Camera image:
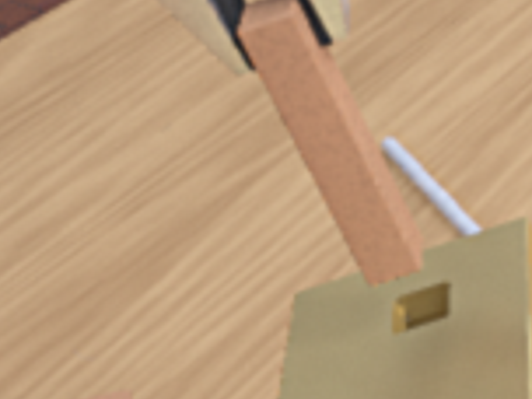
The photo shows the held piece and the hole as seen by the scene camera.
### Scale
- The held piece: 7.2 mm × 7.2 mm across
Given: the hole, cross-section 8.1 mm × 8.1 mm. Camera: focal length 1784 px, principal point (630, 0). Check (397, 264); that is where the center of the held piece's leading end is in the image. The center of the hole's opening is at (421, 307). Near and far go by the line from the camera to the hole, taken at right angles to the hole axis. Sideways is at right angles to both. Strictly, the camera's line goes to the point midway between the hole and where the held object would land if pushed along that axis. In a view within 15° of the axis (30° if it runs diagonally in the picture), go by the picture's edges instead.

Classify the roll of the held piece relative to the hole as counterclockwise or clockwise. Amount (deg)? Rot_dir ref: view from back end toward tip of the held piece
Unclear from this view: somewhere between 16° clockwise and 12° counterclockwise. I'd look again from closer, or from another side.
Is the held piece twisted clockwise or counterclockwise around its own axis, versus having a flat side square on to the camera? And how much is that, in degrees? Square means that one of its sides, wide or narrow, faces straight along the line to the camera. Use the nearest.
Hard to tell from this view: probably between 41° clockwise and 13° clockwise. A closer look or another angle would help.
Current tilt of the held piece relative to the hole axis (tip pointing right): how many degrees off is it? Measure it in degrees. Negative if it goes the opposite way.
0
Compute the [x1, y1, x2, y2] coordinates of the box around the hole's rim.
[390, 279, 450, 336]
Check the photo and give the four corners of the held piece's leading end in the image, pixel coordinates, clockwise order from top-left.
(375, 257), (420, 242), (419, 270), (373, 286)
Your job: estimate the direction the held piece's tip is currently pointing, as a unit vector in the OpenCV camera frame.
[0.33, 0.83, 0.45]
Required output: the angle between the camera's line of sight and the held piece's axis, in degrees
59°
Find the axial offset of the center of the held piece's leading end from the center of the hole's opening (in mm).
8.2 mm
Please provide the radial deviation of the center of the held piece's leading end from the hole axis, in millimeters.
1.1 mm
